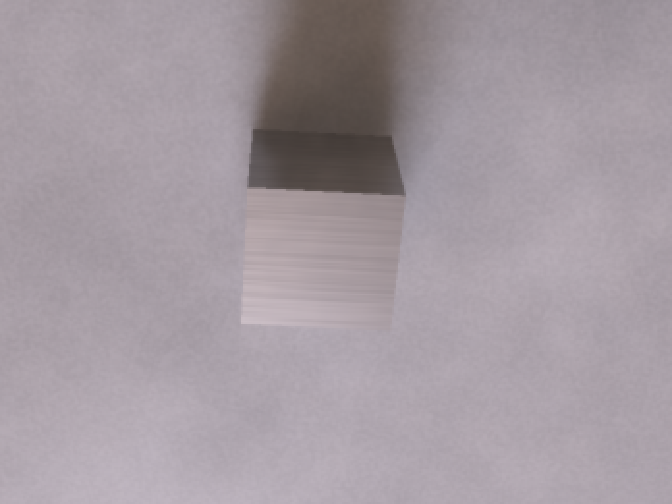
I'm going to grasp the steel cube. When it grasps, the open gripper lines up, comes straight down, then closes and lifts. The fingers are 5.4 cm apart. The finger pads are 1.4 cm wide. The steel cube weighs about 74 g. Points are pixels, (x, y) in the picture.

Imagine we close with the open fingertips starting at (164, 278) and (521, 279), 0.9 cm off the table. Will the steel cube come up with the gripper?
Yes.
